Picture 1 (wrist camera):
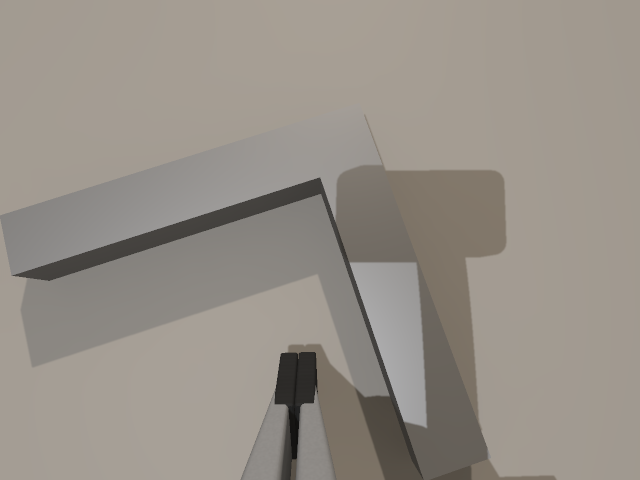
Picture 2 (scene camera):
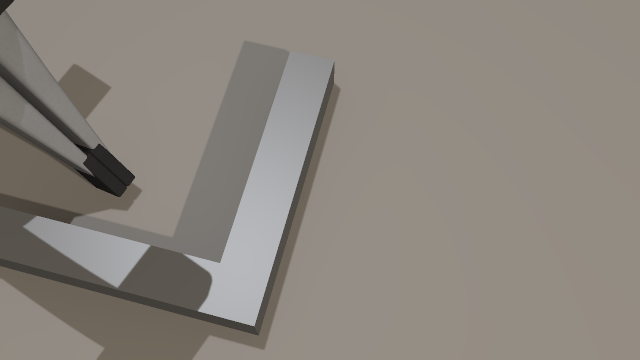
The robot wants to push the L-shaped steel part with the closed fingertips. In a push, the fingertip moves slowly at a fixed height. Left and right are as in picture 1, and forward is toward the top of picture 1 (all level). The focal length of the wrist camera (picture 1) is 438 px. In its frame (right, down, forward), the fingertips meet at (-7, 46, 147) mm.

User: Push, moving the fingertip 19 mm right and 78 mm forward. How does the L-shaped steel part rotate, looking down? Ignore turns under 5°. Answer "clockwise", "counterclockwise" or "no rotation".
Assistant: counterclockwise
